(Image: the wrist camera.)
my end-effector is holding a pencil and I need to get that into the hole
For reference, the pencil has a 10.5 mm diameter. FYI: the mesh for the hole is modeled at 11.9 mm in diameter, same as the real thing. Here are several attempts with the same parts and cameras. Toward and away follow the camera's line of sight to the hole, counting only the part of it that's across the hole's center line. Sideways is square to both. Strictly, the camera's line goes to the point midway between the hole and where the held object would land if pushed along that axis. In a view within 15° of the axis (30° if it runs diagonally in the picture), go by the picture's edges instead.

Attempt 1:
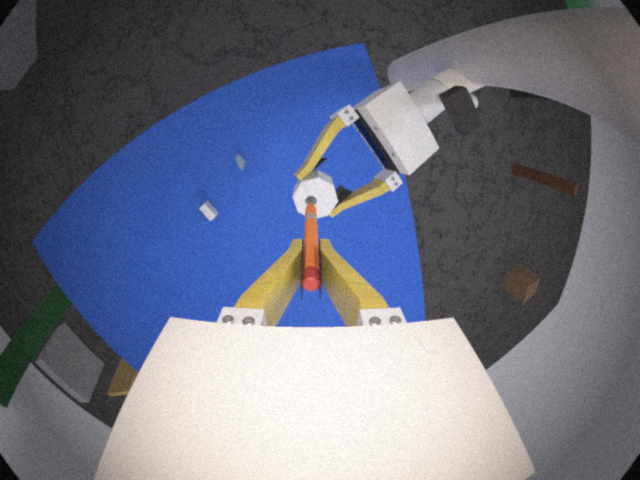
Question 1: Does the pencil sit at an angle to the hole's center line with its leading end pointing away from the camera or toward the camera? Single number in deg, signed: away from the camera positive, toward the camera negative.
0
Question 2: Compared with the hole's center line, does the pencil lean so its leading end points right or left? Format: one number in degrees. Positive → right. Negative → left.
0
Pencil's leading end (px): (310, 201)
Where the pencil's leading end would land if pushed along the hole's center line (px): (310, 201)
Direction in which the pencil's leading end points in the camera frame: [-0.03, -0.52, 0.85]

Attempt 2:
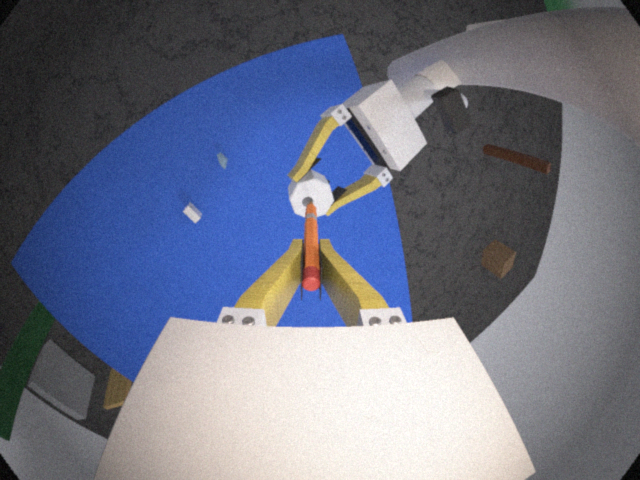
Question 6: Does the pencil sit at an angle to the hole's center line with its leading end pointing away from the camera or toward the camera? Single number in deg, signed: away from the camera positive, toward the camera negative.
+5
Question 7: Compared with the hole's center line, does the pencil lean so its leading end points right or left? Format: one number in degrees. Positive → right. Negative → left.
+6
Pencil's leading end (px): (310, 201)
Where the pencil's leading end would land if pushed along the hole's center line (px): (310, 200)
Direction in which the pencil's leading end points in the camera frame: [-0.03, -0.52, 0.85]

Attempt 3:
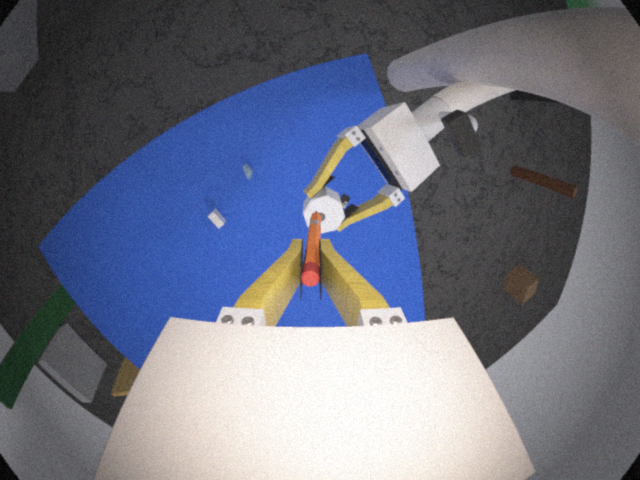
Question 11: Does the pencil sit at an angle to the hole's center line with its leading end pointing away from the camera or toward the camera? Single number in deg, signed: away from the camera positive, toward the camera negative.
+7
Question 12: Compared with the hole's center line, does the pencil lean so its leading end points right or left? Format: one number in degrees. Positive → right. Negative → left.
+2
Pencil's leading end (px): (316, 211)
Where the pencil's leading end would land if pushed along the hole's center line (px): (316, 207)
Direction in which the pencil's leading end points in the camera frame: [0.01, -0.42, 0.91]

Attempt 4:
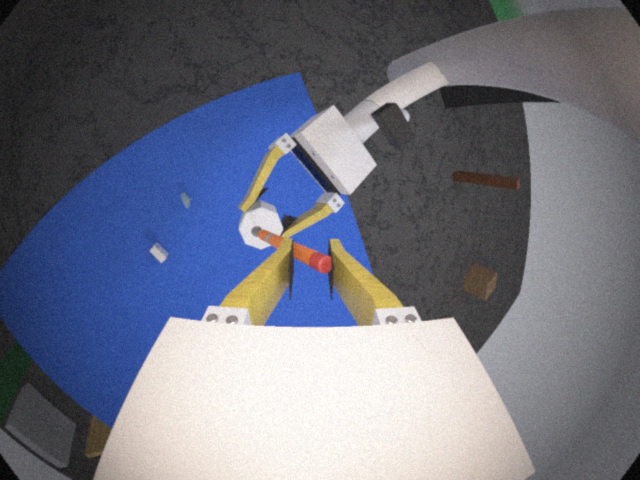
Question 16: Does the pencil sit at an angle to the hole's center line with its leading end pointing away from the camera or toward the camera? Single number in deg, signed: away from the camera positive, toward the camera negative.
+11
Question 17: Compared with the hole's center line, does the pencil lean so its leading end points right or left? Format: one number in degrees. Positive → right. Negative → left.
-17
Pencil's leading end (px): (256, 231)
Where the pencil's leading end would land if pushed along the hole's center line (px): (256, 230)
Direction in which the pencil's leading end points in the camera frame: [-0.54, -0.18, 0.82]

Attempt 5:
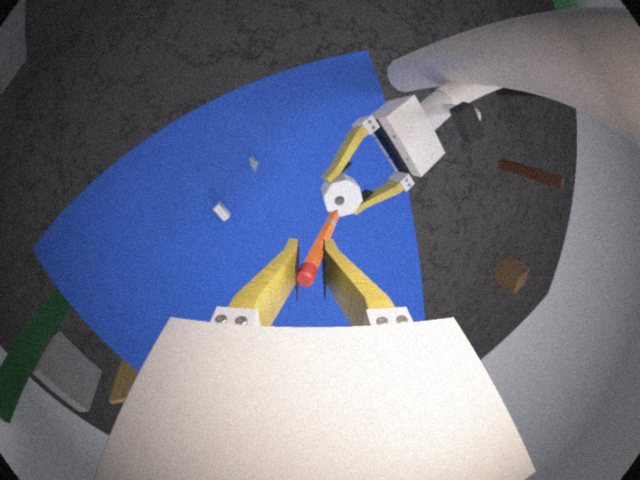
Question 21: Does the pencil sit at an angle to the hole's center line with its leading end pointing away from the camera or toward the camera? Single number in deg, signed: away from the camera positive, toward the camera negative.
+12
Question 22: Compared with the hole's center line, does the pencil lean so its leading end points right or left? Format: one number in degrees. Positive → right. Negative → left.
+14
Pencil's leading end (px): (336, 210)
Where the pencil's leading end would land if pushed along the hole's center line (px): (332, 199)
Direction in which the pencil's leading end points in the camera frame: [0.21, -0.43, 0.88]

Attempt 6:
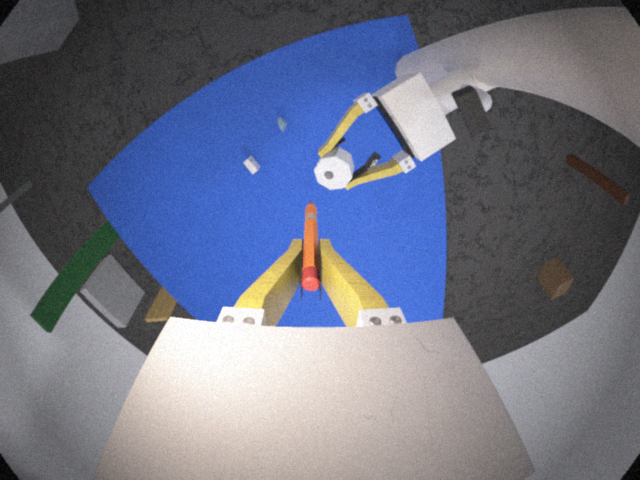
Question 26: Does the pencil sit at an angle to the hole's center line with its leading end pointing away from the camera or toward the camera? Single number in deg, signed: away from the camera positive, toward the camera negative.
+17
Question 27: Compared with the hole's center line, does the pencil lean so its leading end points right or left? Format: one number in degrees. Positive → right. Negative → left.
-9
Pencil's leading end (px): (310, 201)
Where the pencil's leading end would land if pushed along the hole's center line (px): (321, 174)
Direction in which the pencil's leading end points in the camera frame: [-0.03, -0.52, 0.85]
